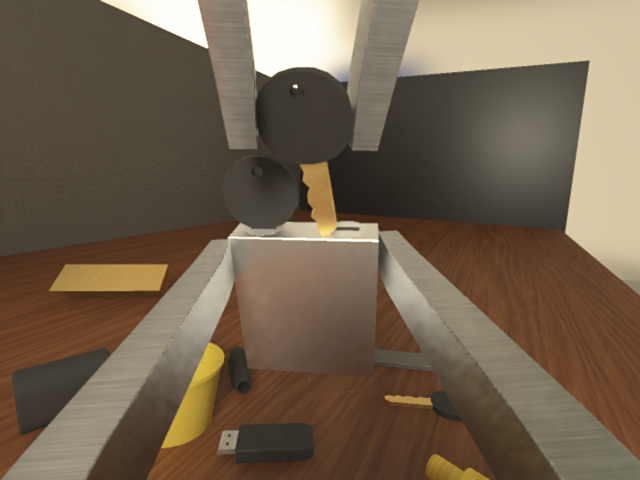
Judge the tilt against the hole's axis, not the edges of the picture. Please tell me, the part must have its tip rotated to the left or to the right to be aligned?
To the left.
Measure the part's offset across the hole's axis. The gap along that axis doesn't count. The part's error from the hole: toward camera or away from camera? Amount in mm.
Toward camera, 4.6 mm.
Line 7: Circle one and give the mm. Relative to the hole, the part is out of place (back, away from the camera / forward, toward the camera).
Forward, toward the camera, 4.6 mm
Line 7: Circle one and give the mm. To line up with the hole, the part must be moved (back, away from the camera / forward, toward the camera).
Back, away from the camera, 4.6 mm
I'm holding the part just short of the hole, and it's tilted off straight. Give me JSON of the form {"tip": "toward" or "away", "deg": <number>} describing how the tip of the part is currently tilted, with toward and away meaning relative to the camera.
{"tip": "away", "deg": 17}
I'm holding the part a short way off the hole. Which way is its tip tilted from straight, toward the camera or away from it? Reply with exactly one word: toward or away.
away
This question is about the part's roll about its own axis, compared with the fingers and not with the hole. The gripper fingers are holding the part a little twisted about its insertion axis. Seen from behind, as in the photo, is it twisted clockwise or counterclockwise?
Clockwise
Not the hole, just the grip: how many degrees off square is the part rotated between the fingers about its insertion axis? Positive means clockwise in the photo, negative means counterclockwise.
13°
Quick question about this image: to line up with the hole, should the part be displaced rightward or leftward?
It should be displaced rightward.
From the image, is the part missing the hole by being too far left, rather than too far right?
Yes
